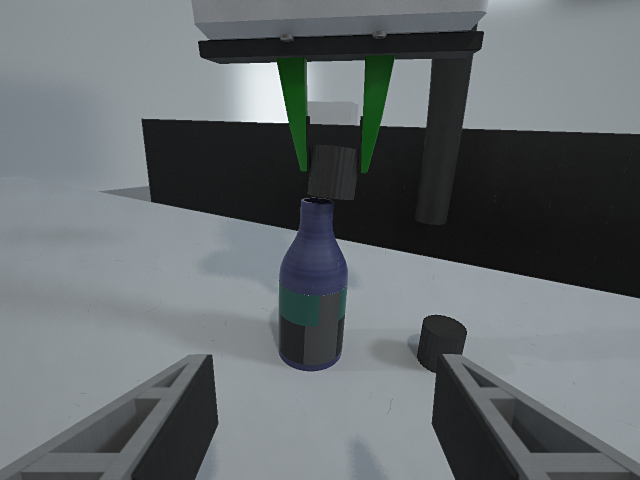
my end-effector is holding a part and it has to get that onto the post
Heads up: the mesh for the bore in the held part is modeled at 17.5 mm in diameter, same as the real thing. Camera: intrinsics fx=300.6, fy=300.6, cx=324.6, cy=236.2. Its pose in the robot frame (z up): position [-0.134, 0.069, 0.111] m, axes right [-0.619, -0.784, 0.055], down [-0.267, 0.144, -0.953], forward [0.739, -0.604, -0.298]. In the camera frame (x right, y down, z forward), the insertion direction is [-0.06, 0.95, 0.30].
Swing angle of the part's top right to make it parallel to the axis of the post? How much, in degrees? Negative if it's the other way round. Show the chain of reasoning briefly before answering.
Bottom at (330, 196)
20 mm back along its center line: (335, 153)
If it were straight, that would be at (333, 152)
The difference has a component of 2.6 px right
At about 2.19 px/mm, that's 2.6 / 2.19 = 1.2 mm
Its top leans asin(1.2 / 20) = 3° that way, so its bottom points left
Answer: -3

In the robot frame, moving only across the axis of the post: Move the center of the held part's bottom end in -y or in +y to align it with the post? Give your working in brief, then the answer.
Move right ≈ -6.2 mm, along [-0.62, -0.78, 0.00]
Move away from the camera ≈ 1.6 mm, along [0.78, -0.62, 0.00]
y: -6.2 × -0.78 + 1.6 × -0.62 = 3.8 mm
Answer: +y

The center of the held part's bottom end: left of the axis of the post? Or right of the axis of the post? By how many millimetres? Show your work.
Bottom at (330, 196), post at (317, 200)
Gap along the axis ≈ 2.6 mm
Pushed straight on, it lands at (330, 201)
Its miss has a component of 13.0 px right
Scale that way ≈ 2.09 px/mm
Offset = 13.0 / 2.09 = 6.2 mm
Answer: right, 6.2 mm

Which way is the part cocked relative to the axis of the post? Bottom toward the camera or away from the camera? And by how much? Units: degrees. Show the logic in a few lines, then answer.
If it were straight, the part would be seen about 80° from end-on
It's seen about 86° from end-on
Its top leans 86 - 80 = 6° away from the camera, so its bottom points toward the camera
Answer: toward, 6 degrees

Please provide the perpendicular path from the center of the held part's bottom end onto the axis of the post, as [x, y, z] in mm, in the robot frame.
[5.1, 3.9, 0.0]

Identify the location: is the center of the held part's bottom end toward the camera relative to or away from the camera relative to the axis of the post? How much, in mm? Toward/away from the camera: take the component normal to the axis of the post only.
Can't tell exactly from this view: somewhere between 8.0 mm toward and 4.0 mm away. I'd look again from closer, or from another side.

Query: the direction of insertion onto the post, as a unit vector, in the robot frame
[0.00, 0.00, -1.00]
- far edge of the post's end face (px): (317, 197)
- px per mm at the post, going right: 2.1
